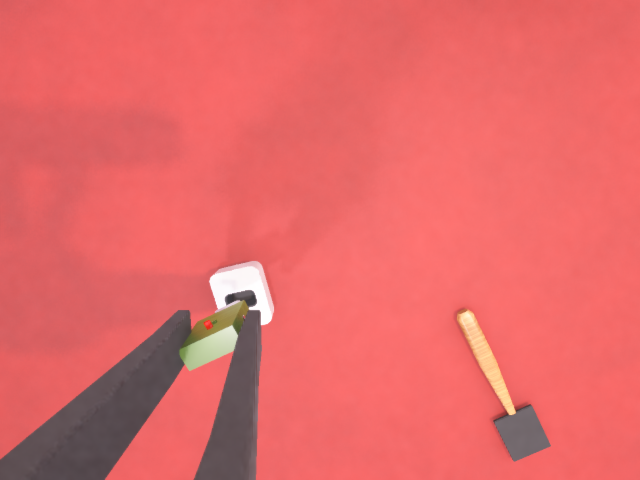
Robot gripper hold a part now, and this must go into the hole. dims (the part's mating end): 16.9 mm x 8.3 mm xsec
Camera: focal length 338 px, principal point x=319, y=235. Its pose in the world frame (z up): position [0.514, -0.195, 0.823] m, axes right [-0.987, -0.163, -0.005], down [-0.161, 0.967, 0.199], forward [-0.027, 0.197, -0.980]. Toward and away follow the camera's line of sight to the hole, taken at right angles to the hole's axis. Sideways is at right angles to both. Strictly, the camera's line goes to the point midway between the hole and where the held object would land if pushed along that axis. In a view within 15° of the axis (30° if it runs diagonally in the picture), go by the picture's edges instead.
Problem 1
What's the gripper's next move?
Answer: Swing the part's back end 2 degrees to the left, pivoting on its tip. Roll it 12 degrees clockwise, as seen from its back end. Move the part 2 mm to the right and 3 mm further from the camera. Then guide it straight in.
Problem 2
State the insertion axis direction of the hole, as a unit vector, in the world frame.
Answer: [0.00, 0.00, -1.00]
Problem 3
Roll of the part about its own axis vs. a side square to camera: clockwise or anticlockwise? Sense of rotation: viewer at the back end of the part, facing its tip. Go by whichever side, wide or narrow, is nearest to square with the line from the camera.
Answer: clockwise
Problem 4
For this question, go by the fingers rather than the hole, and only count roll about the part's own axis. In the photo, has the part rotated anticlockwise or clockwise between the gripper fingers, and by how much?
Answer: It has rotated 26° anticlockwise between the fingers.
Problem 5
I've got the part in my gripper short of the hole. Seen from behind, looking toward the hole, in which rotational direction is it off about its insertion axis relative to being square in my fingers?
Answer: Counter-clockwise
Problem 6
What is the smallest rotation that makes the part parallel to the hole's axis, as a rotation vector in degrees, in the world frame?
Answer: [0, 2, 0]
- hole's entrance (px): x=240, y=300
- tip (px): x=230, y=310
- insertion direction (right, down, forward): [0.01, -0.20, 0.98]
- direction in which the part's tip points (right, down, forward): [-0.03, -0.20, 0.98]
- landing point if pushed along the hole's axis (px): x=240, y=294
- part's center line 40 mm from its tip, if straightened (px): x=208, y=345
